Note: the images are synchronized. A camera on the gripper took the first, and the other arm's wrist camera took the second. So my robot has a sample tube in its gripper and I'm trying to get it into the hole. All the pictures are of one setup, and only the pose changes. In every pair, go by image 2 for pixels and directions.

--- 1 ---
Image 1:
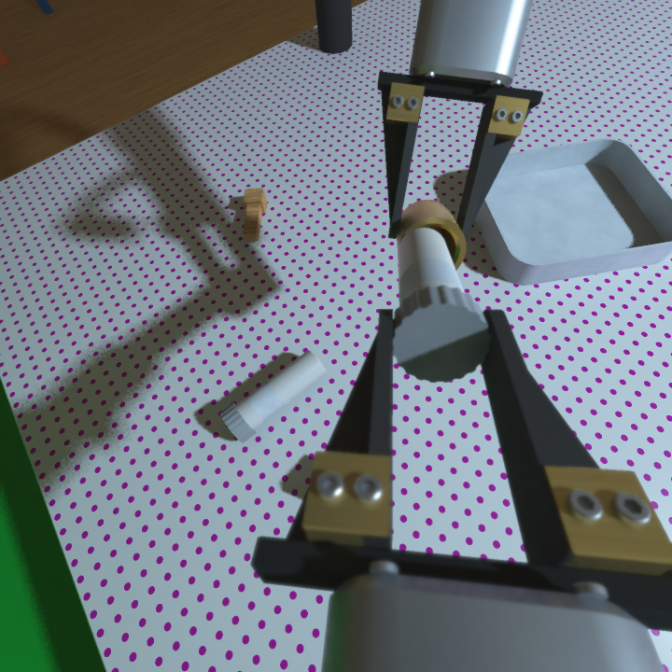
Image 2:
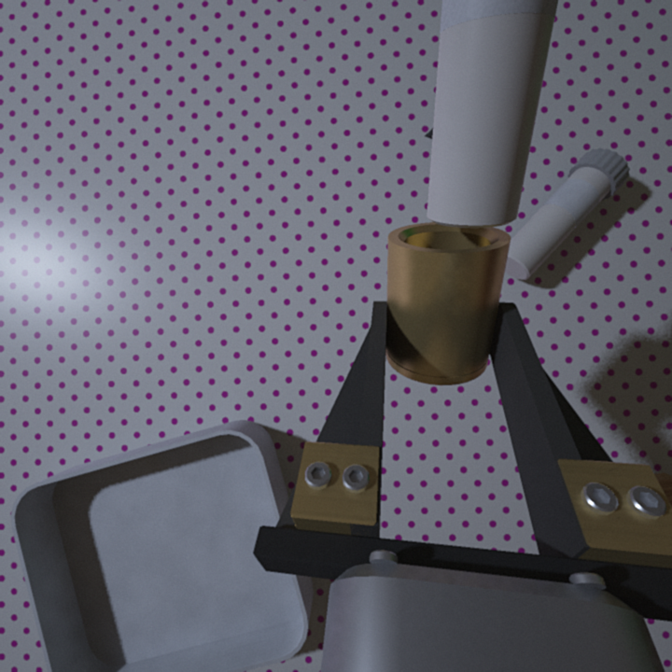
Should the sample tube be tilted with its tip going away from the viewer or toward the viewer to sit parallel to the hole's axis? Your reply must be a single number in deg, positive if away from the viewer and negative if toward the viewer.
1
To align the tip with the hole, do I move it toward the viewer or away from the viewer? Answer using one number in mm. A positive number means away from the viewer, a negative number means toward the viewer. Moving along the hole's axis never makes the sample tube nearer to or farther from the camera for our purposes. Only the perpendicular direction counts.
0.0
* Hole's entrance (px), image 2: [447, 235]
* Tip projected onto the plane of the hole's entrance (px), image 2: [467, 235]

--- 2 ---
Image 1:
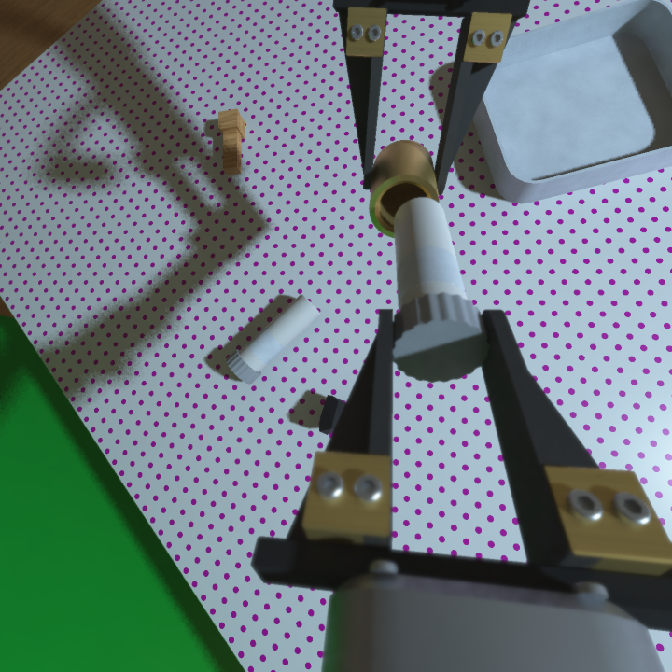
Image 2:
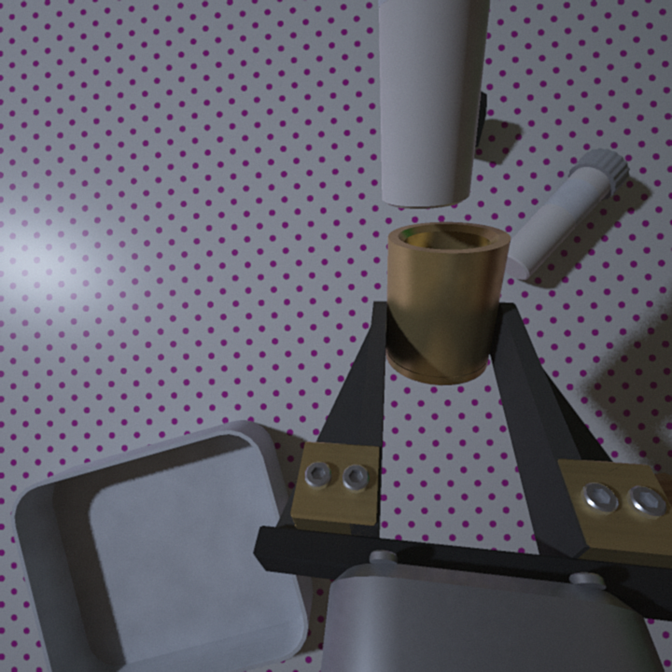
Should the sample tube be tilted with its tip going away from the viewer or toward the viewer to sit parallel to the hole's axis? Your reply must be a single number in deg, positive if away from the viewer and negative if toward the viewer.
-3
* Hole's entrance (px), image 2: [447, 235]
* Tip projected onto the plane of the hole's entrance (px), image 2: [422, 236]

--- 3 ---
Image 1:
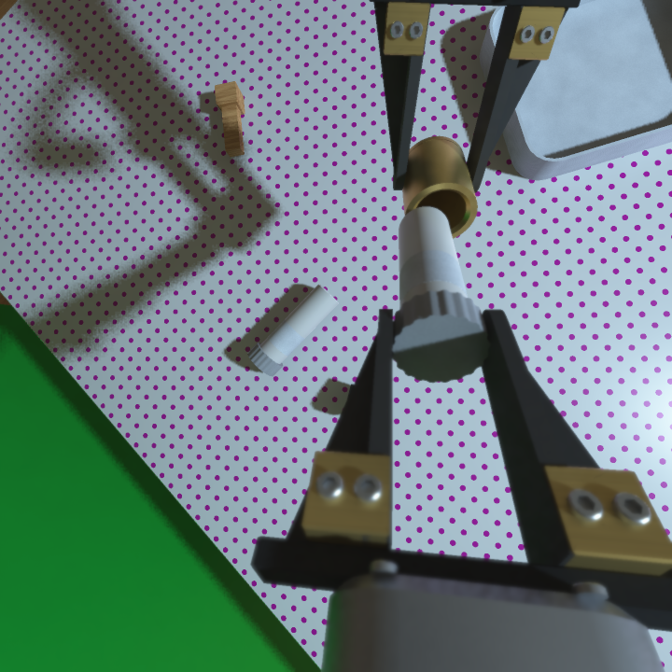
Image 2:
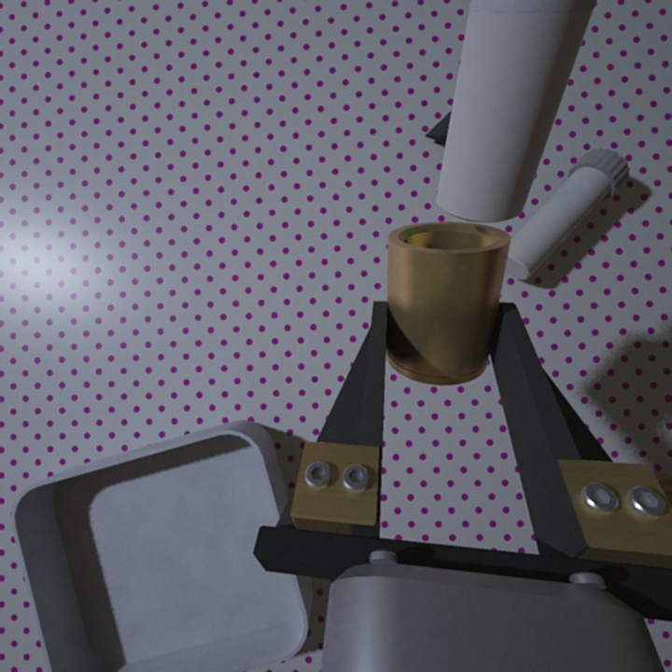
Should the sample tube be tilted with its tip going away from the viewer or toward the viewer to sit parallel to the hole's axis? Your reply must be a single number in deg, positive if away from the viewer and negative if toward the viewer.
-12
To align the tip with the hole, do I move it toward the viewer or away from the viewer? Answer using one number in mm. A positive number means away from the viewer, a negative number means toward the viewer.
-5.0
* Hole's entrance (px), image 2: [447, 235]
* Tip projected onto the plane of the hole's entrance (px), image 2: [474, 231]

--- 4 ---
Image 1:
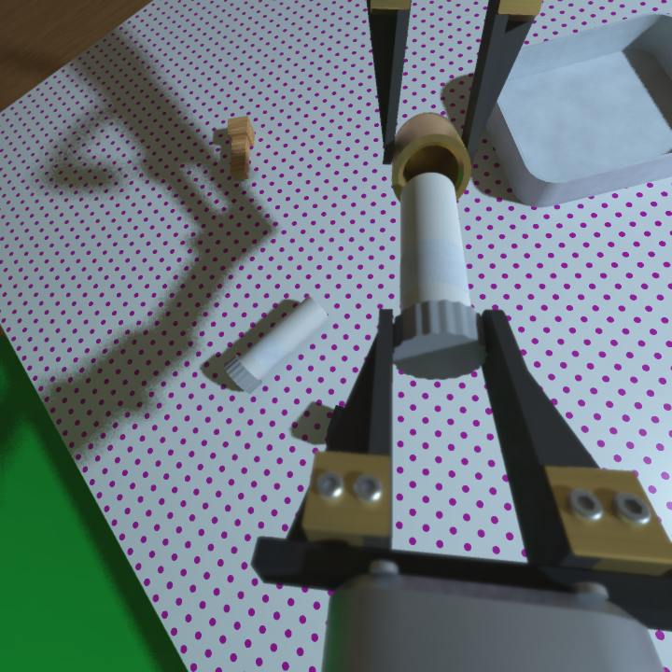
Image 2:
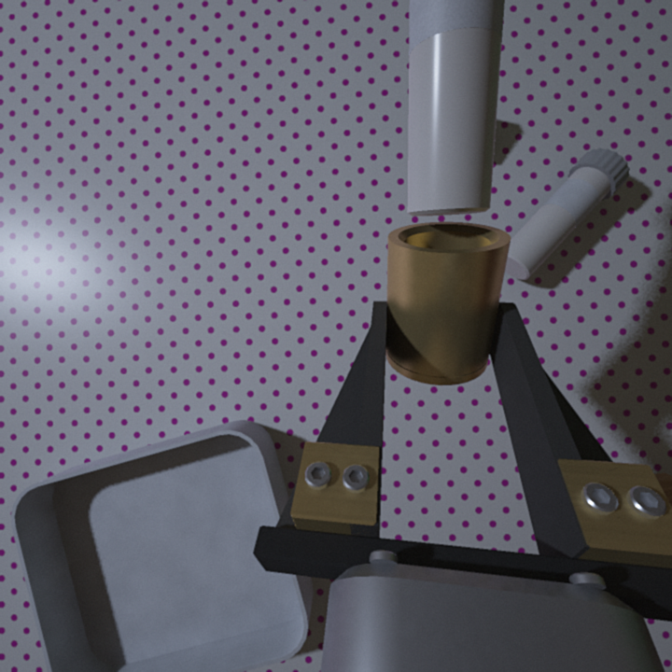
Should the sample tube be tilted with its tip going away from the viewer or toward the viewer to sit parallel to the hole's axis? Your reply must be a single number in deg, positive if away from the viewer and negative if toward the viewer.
14
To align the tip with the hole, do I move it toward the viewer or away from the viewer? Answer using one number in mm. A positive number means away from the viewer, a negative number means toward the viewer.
-7.3
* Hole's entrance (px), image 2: [447, 235]
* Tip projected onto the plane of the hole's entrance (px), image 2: [446, 229]
